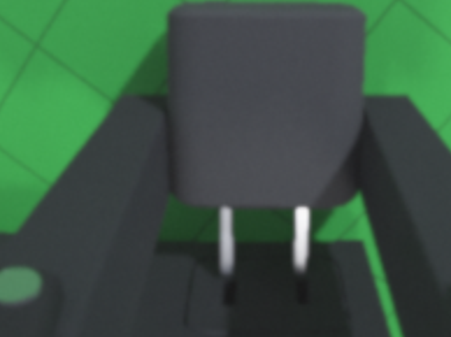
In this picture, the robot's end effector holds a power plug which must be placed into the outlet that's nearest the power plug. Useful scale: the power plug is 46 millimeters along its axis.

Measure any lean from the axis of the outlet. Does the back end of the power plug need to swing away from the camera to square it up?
No
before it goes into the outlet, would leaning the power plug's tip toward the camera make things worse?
yes
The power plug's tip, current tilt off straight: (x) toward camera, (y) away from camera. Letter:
x
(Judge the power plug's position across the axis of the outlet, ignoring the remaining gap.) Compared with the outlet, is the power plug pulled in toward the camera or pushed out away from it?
Pushed out
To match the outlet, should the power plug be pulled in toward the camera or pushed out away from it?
Pulled in
